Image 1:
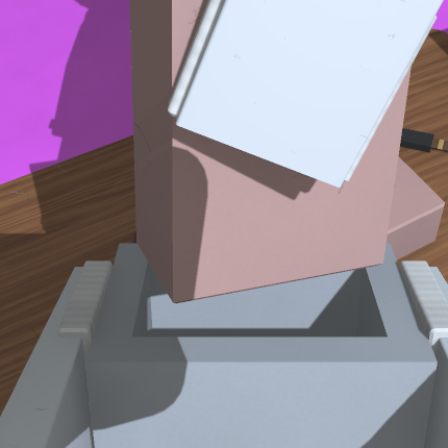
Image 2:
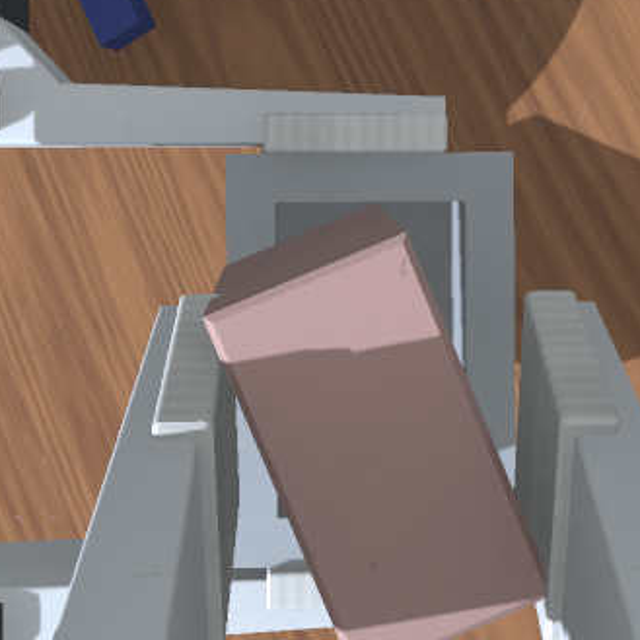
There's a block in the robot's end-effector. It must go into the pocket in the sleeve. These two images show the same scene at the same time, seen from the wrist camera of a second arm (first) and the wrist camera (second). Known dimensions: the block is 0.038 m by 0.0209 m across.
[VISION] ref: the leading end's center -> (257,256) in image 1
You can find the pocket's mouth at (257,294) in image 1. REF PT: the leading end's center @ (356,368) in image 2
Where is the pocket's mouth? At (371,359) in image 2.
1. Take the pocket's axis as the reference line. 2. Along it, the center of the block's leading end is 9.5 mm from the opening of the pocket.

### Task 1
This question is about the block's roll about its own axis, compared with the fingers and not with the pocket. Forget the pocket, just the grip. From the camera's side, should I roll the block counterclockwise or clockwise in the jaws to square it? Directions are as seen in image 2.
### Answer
clockwise

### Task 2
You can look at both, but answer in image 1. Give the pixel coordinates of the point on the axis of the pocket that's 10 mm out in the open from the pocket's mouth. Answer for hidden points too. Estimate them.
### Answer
(258,247)

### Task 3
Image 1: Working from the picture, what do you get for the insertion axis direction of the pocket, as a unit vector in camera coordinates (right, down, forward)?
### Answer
[0.00, 0.89, 0.45]

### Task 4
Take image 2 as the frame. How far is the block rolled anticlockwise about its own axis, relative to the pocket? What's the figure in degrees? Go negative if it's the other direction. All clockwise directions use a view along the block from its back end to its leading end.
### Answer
22

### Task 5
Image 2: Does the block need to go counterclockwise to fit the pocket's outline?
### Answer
No

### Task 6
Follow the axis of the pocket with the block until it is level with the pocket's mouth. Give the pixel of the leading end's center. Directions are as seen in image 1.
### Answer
(256,302)

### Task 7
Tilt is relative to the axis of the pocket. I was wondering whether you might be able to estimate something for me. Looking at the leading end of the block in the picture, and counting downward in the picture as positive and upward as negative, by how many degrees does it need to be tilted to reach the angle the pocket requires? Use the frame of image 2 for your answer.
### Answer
+2°

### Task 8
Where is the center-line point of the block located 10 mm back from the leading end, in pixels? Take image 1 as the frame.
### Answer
(260,205)

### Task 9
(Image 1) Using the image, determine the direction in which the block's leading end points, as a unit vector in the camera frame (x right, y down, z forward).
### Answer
[-0.03, 0.90, 0.44]

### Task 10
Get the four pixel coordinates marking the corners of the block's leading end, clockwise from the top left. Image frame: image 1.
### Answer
(142,247), (322,219), (376,265), (176,303)

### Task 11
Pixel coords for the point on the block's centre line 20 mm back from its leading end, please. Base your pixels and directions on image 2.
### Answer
(365,400)

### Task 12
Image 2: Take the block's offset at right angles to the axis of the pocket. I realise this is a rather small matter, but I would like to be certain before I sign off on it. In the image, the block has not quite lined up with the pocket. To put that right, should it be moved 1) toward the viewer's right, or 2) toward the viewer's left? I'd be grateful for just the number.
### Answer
1

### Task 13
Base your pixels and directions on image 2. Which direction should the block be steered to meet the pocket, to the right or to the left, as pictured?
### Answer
It should be steered to the right.

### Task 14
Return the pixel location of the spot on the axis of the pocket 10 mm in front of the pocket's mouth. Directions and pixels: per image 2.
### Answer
(375,370)

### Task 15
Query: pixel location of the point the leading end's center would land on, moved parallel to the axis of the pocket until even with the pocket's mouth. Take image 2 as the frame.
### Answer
(353,358)
